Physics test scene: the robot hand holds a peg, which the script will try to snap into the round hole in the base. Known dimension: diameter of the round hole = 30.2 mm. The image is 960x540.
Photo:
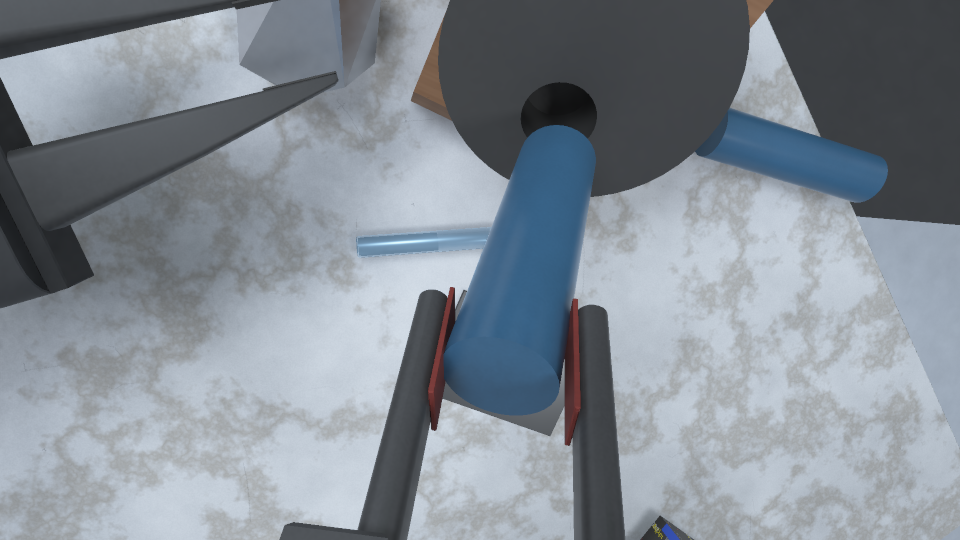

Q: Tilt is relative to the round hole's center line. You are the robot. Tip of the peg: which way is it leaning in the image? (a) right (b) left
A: a

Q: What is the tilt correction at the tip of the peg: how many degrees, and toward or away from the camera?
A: 2.9° toward the camera

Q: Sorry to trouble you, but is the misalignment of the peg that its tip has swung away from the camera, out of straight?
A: Yes

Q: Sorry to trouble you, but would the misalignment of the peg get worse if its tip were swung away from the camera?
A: Yes

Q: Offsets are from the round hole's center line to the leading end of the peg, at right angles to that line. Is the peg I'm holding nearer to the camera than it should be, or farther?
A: It's farther than it should be.

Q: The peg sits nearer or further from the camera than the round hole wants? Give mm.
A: Further, 6.7 mm.
